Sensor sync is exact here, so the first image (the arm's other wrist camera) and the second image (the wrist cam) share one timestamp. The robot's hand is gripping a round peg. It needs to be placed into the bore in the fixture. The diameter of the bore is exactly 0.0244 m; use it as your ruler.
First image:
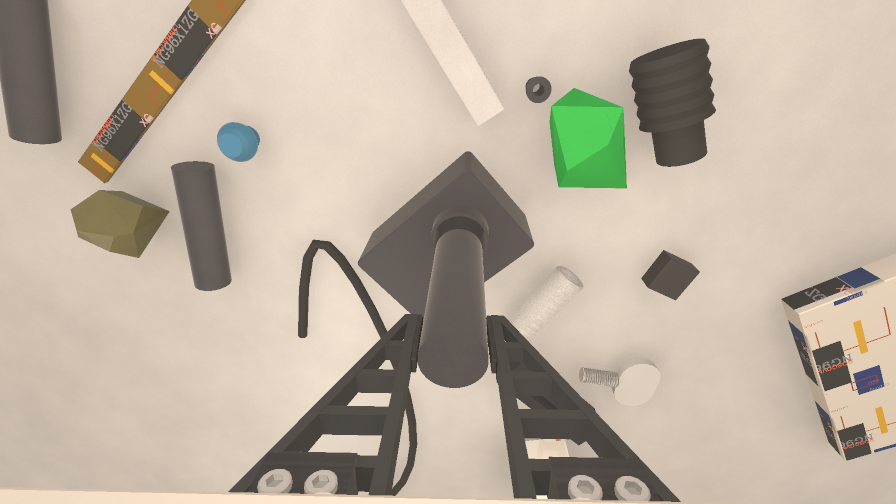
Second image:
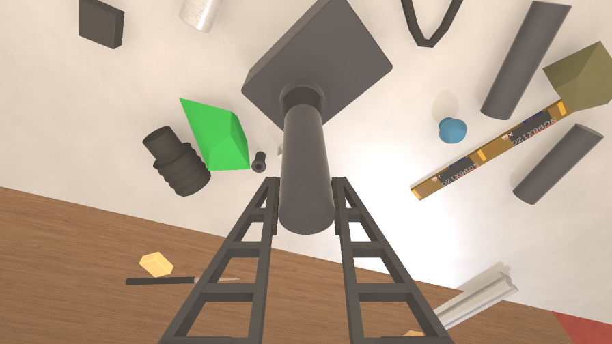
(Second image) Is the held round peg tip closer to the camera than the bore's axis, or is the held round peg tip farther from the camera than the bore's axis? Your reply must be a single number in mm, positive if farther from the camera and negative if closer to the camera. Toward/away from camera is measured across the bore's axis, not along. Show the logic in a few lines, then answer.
The second image: tip at (303,121), bore at (302,107)
The first image: tip at (459,250), bore at (459,240)
Let g be the gap along the axis, d the offset away from the second image's camera, and s the offset to the right in the second image
s ≈ 0.0 mm
In the second image it looks 7.6 mm out along the axis: 0.4 g + 0.91 d = 7.6
In the first image it looks 4.2 mm out along the axis: 0.42 g - 0.9 d + 0.06 s = 4.2
Solving: g = 14.4 mm, d = 2.0 mm
=> 2.0
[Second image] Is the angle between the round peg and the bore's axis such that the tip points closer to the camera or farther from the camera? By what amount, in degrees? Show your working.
If it were straight, the round peg would be seen about 27° from end-on
It's seen about 27° from end-on
Its rear end leans 27 - 27 = 0°
=> 0 degrees
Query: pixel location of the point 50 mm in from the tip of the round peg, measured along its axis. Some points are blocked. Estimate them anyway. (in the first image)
(455,317)
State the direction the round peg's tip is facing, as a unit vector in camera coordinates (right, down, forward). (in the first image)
[0.05, -0.44, 0.90]
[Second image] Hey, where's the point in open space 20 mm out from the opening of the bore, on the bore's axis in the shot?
(303,123)
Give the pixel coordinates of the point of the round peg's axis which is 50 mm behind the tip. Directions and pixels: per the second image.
(305,178)
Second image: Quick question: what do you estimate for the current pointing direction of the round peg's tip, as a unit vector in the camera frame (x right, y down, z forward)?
[-0.03, -0.60, 0.80]
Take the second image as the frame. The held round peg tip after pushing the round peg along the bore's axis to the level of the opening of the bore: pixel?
(302,110)
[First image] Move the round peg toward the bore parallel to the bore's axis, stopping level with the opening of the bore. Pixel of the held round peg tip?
(459,236)
